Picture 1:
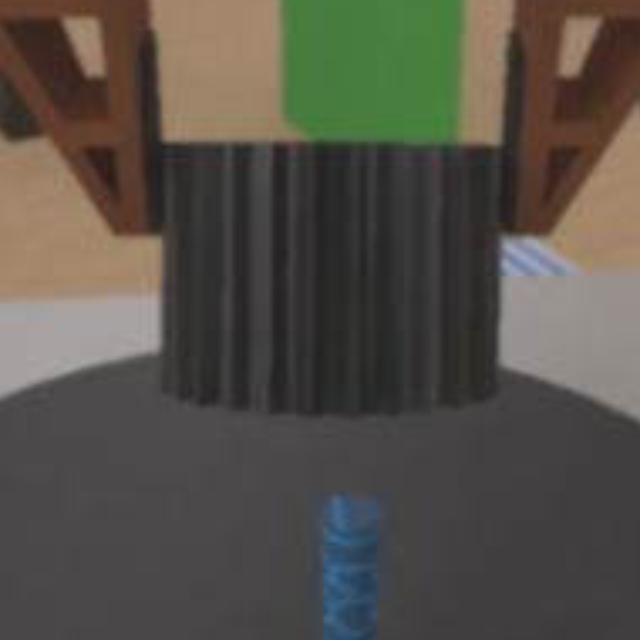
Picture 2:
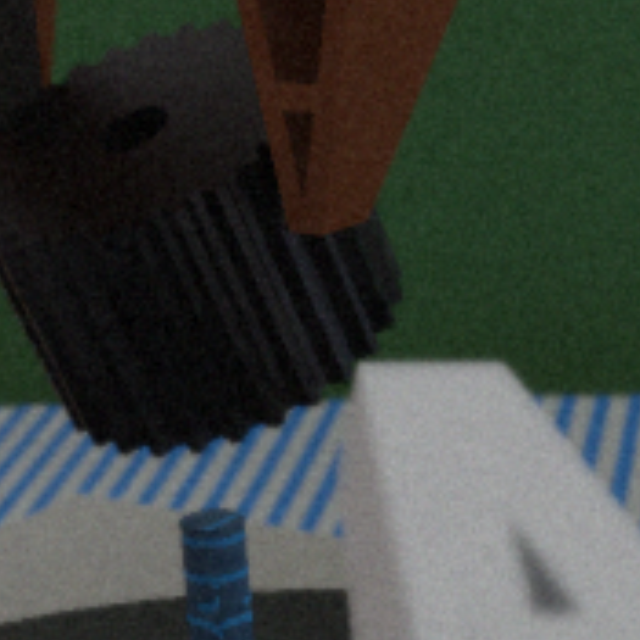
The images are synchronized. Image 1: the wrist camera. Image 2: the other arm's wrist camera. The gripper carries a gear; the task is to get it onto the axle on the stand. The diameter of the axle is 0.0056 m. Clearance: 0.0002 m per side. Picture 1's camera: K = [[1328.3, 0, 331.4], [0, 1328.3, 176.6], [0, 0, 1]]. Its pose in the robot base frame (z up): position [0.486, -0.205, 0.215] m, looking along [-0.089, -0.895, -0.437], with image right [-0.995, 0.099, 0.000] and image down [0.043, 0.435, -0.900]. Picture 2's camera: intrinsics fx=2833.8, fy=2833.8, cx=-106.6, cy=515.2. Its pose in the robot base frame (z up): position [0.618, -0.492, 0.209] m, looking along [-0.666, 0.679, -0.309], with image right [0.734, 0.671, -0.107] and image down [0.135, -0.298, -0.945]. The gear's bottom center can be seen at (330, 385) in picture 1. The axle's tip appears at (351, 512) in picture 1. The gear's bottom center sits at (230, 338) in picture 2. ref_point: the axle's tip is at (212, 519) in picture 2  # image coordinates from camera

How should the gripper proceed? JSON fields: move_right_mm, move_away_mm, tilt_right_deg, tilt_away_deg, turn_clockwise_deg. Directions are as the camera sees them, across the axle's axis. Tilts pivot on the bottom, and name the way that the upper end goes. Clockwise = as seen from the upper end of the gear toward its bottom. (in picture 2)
{"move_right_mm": -2.7, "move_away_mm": 0.1, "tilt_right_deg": 17, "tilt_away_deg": 19, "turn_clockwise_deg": 0}
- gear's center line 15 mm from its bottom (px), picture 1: (331, 220)
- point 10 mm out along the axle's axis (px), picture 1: (351, 428)
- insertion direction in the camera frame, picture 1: [0.00, 0.90, 0.44]
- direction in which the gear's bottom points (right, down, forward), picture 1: [-0.01, 1.00, 0.01]
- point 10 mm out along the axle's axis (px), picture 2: (203, 408)
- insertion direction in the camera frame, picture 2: [0.11, 0.95, 0.31]
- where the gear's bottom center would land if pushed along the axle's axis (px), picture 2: (243, 517)
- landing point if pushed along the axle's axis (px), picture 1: (330, 525)
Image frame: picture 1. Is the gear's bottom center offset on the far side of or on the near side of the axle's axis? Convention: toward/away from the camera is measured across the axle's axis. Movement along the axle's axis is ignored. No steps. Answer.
near side
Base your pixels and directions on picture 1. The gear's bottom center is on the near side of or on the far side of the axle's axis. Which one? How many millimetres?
1.8 mm to the near side
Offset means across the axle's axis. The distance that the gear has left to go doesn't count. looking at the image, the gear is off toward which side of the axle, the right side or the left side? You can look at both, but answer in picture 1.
the left side
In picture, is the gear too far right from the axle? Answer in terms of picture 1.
No
